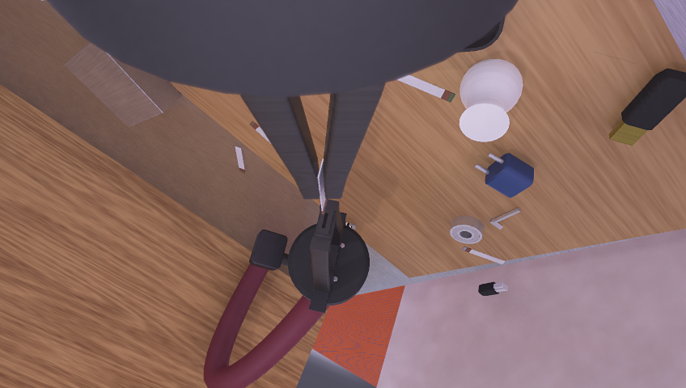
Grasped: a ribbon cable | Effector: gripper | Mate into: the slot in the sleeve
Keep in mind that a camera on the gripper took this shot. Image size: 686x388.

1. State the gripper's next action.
It's lined up and straight, so slide it straight in.
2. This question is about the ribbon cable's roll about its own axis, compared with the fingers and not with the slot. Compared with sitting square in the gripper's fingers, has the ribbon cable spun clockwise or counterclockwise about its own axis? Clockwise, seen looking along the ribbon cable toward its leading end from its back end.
clockwise
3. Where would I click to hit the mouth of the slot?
(325, 220)
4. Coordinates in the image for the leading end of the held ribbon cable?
(324, 209)
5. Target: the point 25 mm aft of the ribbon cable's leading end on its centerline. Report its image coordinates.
(323, 193)
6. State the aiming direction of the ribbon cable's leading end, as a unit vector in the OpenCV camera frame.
[-0.02, 0.37, 0.93]
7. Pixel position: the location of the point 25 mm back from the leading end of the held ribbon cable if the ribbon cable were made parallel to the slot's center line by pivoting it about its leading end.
(323, 193)
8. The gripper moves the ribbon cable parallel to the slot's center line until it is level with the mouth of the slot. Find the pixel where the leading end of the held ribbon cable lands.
(325, 219)
